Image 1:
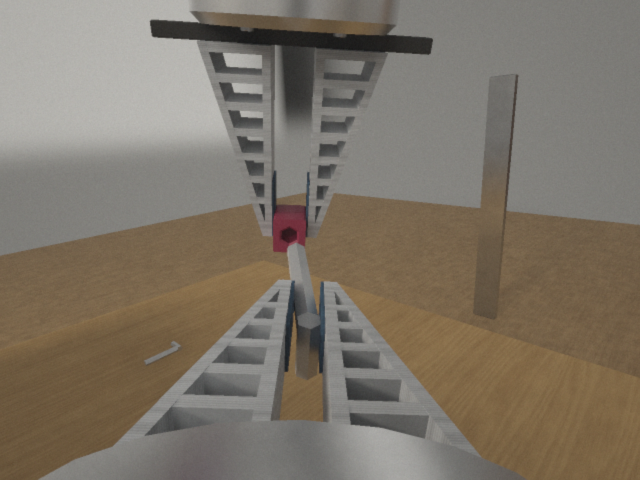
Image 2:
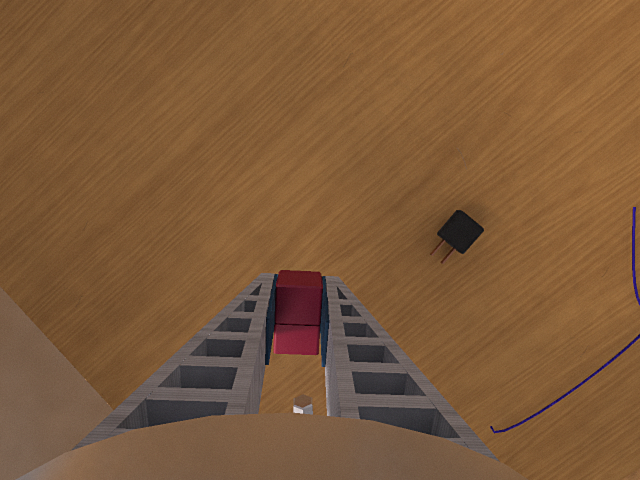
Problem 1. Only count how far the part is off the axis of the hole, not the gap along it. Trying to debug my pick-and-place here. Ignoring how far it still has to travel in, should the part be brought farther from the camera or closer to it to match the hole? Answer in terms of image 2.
Farther

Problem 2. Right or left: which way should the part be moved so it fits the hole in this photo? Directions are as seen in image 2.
left

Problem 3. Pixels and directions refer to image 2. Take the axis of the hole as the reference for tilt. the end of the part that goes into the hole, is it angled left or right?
left

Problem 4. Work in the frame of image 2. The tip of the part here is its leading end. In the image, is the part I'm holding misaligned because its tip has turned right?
No

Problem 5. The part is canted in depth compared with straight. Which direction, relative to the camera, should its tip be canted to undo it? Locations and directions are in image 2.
Away from the camera

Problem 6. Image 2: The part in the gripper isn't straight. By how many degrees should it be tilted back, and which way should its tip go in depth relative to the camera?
6°, tip away from the camera

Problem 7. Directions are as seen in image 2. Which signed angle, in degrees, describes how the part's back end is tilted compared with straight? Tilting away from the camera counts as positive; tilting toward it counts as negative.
+6°
